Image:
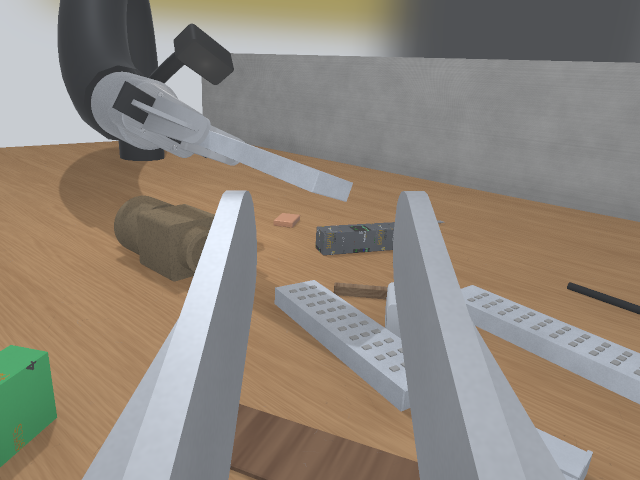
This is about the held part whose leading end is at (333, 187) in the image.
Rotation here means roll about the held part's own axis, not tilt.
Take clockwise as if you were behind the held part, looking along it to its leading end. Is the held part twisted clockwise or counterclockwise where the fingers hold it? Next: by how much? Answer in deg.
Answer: 11° clockwise
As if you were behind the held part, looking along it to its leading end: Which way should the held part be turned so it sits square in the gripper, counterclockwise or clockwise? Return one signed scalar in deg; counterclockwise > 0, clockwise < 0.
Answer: +11
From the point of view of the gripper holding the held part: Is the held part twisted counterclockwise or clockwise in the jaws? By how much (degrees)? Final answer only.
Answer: 11° clockwise
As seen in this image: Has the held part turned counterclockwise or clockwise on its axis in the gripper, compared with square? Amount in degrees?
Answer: 11° counterclockwise
